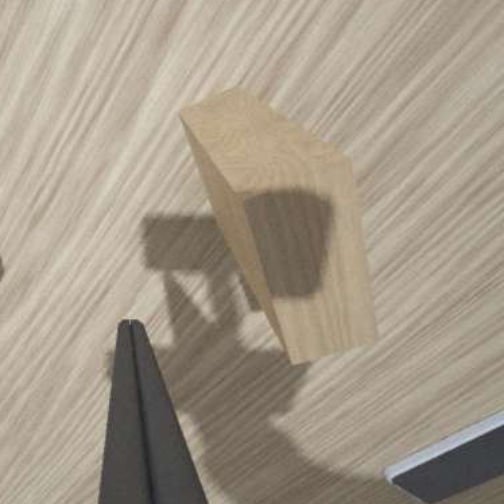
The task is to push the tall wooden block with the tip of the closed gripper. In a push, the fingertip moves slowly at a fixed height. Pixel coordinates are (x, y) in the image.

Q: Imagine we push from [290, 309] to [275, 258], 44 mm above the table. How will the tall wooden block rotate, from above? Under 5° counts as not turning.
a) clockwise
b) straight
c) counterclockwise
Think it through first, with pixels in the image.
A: In the image, it goes mostly up.
The center of mass is at [260, 205].
The push's line passes through the center of mass.
Pushing up, through the center of mass, slides it with almost no turn.
Answer: b
